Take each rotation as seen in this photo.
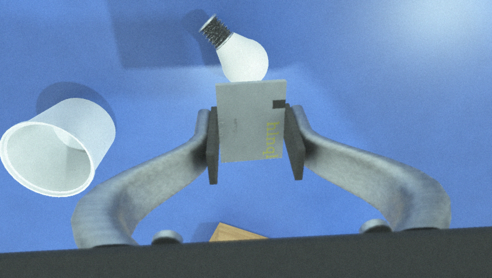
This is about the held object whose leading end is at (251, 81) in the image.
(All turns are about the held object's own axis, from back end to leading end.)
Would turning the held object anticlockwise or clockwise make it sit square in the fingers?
clockwise
